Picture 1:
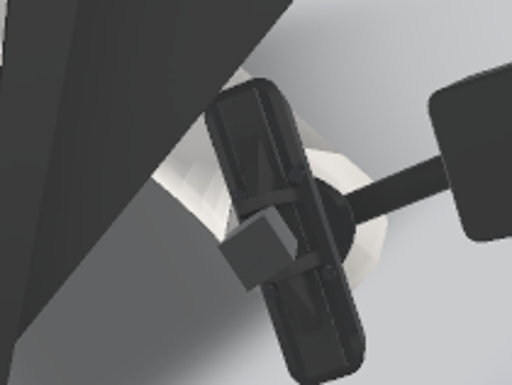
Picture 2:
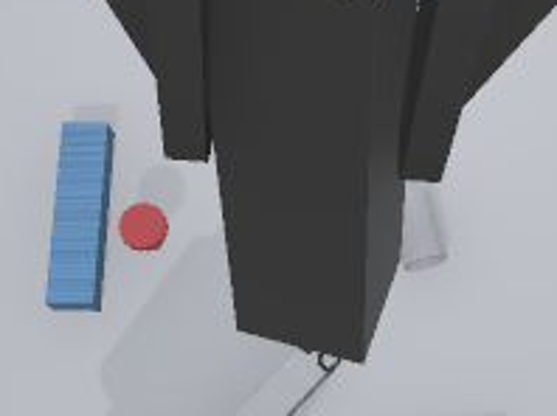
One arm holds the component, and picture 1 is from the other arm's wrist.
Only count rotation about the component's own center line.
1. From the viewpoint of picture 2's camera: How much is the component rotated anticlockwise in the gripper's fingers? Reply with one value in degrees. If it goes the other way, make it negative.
-14.7
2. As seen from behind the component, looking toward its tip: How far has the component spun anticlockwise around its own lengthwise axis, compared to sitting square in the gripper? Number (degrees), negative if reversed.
-14.7
